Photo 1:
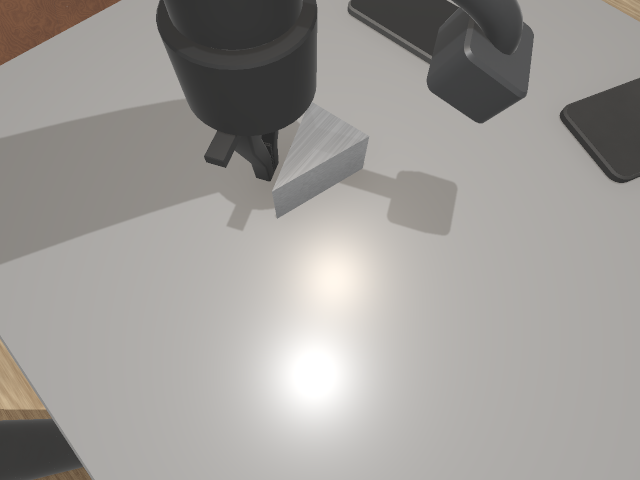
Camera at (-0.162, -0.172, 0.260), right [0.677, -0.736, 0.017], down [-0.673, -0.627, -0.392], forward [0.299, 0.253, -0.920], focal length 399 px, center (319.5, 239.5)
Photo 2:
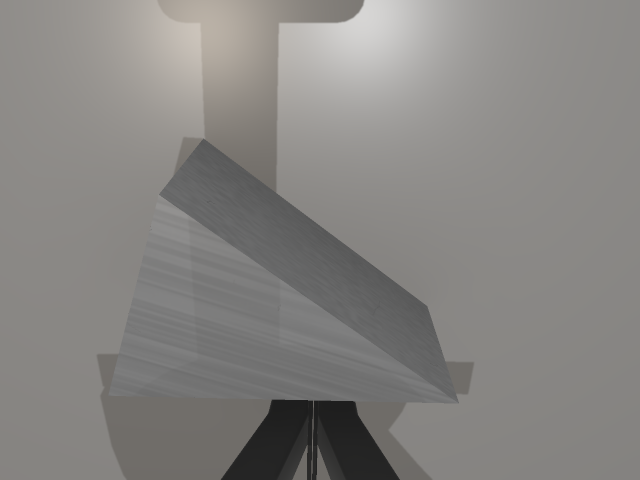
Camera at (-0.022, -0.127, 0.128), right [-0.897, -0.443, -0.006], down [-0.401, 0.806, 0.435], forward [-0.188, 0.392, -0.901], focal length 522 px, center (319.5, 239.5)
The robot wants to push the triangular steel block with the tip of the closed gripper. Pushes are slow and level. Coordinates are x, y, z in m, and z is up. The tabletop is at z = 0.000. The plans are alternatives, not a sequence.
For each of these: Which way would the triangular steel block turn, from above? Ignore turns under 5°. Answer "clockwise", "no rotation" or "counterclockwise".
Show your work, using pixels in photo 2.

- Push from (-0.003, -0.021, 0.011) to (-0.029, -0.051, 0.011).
Center of mass: (258, 290)
Path: (86, 339) to (215, 291)
The line of the push goes through the center of mass.
That leaves almost no lever to turn it.
Answer: no rotation

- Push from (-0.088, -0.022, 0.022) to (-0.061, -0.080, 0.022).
Center of mass: (258, 290)
Path: (364, 469) to (381, 272)
Looking along the push, its line passes 0.029 m right of the center of mass.
Pushing on the right turns it counterclockwise.
Answer: counterclockwise

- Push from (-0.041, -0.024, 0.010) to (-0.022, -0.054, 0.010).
Center of mass: (258, 290)
Path: (223, 376) to (194, 270)
Looking along the push, its line passes 0.017 m left of the center of mass.
Pushing on the left turns it clockwise.
Answer: clockwise

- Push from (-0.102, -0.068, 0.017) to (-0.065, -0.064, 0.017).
Center of mass: (258, 290)
Path: (493, 358) to (364, 317)
The line of the push goes through the center of mass.
That leaves almost no lever to turn it.
Answer: no rotation

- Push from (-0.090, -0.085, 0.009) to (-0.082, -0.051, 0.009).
Center of mass: (258, 290)
Path: (484, 278) to (394, 359)
Looking along the push, its line passes 0.046 m left of the center of mass.
Pushing on the left turns it clockwise.
Answer: clockwise
